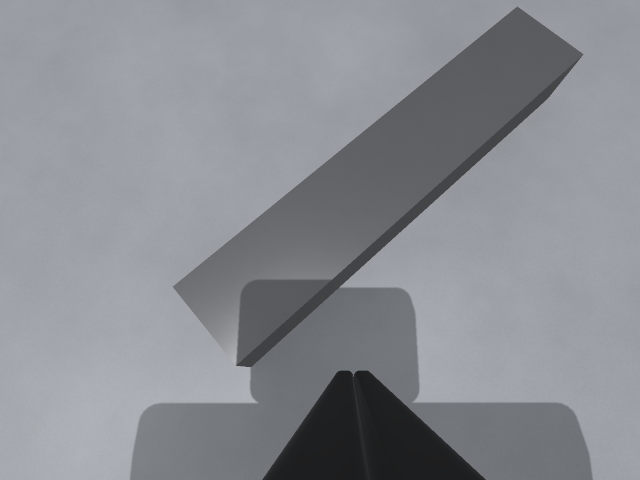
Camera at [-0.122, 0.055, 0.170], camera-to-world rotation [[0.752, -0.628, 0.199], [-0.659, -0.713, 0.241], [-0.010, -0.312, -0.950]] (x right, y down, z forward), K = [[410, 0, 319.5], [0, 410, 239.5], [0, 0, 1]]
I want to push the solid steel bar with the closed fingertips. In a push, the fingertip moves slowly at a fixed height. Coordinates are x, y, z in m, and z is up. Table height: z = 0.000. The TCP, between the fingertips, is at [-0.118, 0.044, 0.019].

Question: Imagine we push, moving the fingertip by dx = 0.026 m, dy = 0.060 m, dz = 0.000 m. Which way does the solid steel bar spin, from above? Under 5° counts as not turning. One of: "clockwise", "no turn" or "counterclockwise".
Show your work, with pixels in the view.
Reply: The push goes from [353, 391] to [297, 222].
In the view, it goes mostly up.
The center of mass is at [391, 177]. Projected to the push's height, it's at [392, 172].
The push's line passes left of the center of mass.
Pushing up, left of the center of mass, turns it clockwise.
Answer: clockwise

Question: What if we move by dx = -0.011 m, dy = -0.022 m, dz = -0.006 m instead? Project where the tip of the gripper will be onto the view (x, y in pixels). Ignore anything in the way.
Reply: [370, 465]

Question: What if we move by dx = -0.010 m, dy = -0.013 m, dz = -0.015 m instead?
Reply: [354, 435]

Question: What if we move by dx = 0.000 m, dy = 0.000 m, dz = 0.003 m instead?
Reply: [353, 391]
